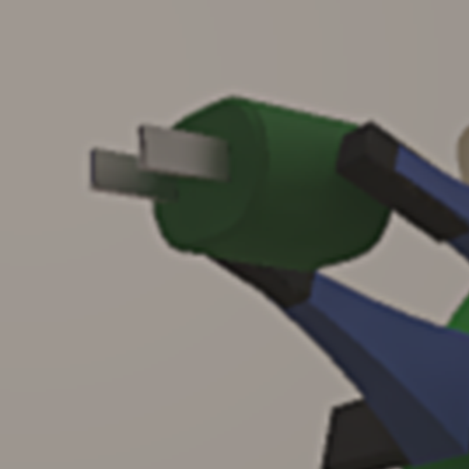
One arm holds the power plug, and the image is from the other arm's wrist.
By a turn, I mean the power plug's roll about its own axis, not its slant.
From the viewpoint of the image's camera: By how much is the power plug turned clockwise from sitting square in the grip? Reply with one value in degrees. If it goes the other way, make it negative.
6.7
